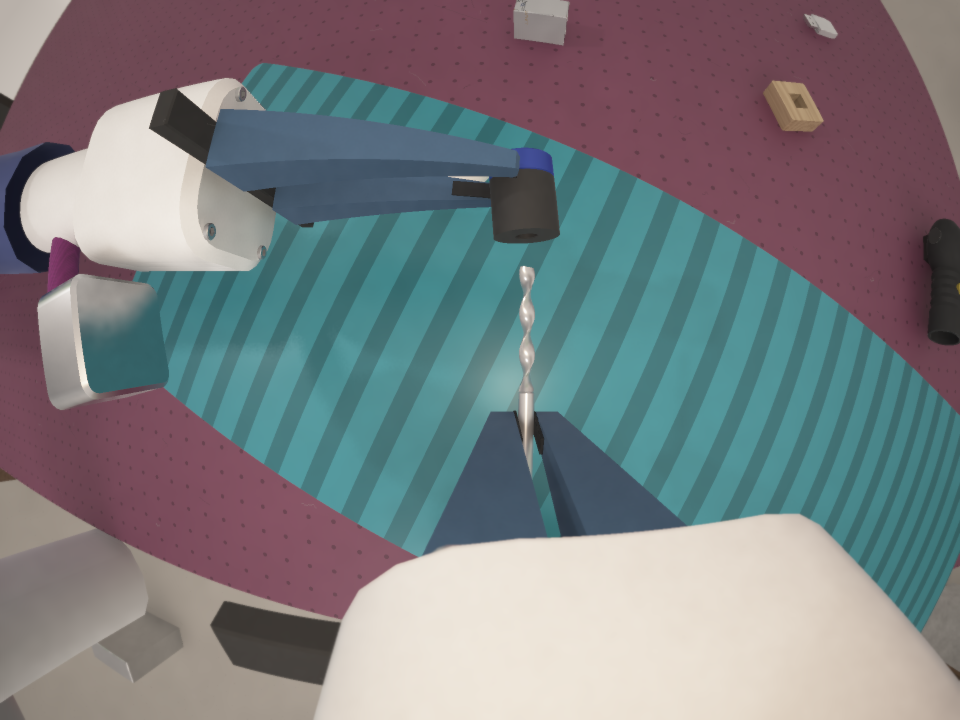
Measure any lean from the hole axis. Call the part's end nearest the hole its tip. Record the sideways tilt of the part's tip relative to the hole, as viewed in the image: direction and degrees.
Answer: Right, 4°

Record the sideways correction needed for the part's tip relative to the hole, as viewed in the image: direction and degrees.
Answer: Left, 4°

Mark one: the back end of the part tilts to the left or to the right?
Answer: left

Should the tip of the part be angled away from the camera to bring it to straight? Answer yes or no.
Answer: no

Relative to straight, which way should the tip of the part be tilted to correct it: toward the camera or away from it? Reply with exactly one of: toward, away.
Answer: toward

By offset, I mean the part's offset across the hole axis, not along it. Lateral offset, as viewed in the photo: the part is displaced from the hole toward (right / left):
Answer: Left

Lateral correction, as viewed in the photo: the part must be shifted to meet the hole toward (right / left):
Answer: Right

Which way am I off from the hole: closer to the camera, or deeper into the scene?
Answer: Deeper into the scene.

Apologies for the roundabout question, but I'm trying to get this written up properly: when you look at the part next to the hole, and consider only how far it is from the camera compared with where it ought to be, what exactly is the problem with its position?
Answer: It's too far from the camera

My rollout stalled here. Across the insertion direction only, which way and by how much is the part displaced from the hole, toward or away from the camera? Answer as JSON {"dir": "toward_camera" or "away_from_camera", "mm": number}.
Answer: {"dir": "away_from_camera", "mm": 3}
